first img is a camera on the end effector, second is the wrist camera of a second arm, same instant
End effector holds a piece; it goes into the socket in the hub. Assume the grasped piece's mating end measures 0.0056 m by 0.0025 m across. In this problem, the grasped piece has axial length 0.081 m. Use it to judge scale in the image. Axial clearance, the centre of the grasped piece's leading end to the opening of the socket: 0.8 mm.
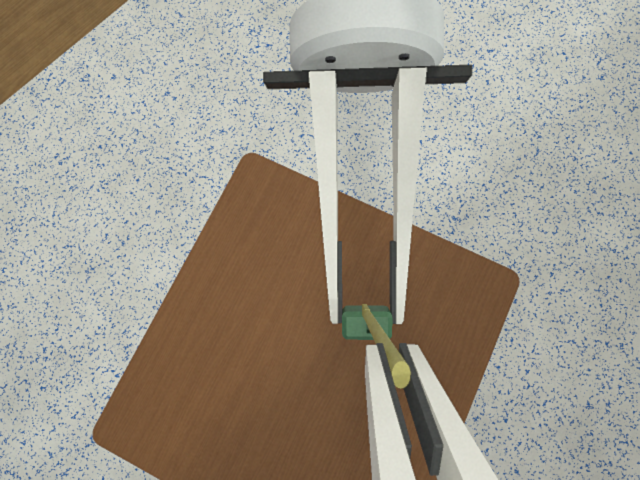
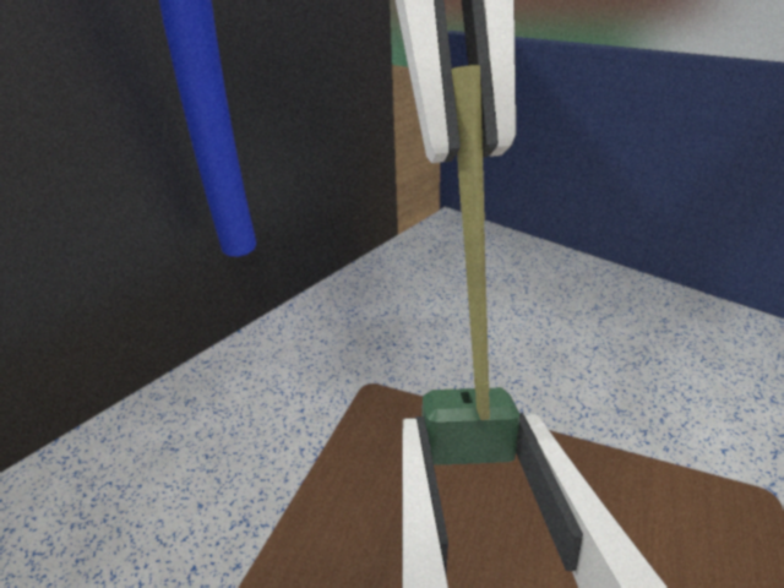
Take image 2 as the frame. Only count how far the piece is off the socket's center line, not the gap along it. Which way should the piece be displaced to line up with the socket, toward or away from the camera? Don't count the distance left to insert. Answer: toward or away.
away

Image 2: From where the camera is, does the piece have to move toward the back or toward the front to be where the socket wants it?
back

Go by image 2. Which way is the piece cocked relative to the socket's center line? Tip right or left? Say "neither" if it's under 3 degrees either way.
right

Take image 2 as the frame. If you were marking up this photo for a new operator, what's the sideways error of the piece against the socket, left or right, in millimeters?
Right, 5 mm

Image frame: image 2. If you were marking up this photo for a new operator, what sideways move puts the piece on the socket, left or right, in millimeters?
Left, 5 mm

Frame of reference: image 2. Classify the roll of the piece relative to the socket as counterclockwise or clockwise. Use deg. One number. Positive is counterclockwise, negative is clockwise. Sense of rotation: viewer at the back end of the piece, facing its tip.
0

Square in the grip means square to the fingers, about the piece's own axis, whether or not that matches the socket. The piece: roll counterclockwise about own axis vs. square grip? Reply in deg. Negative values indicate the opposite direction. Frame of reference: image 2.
0

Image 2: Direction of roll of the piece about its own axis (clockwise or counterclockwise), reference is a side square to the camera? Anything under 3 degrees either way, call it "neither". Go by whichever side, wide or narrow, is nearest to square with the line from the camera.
counterclockwise
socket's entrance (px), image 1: (369, 327)
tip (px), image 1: (364, 309)
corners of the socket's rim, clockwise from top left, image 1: (366, 321), (371, 321), (371, 333), (366, 333)
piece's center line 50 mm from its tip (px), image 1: (382, 341)
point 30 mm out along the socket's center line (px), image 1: (372, 346)
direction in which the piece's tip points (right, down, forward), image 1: [-0.03, -0.08, 1.00]
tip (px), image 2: (483, 413)
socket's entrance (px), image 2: (466, 397)
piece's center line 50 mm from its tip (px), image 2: (473, 220)
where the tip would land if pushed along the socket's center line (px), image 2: (483, 416)
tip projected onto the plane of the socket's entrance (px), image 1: (364, 309)

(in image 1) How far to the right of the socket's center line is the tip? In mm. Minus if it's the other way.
-3
